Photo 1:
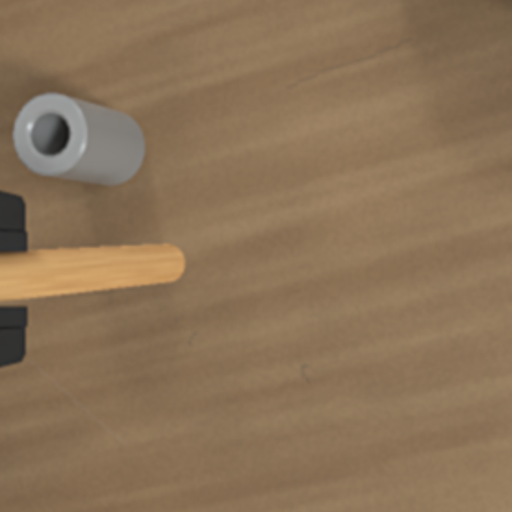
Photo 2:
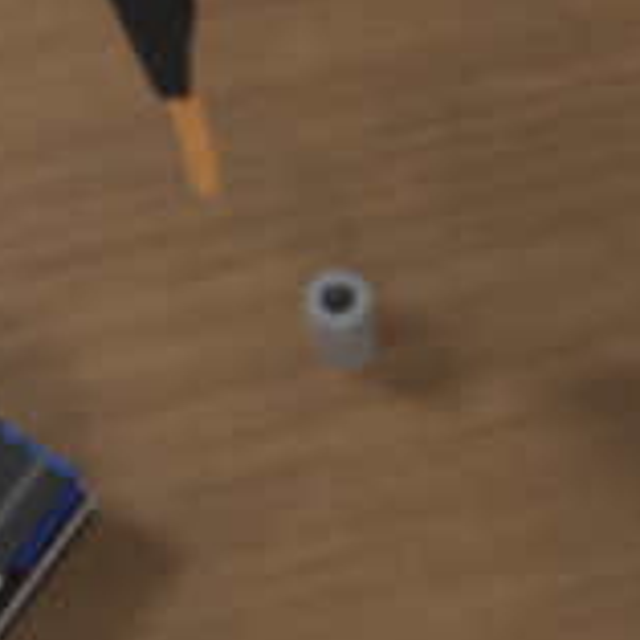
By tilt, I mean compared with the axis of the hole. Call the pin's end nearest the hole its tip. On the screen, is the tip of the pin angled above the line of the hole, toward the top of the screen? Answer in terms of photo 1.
Yes
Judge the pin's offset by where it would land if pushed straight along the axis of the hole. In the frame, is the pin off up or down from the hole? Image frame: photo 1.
down
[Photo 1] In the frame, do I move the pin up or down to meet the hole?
up
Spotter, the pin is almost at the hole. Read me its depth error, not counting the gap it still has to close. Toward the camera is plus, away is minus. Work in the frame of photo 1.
+27 mm
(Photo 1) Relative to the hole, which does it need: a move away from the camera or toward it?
away
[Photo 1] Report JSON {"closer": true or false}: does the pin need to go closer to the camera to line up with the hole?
{"closer": false}
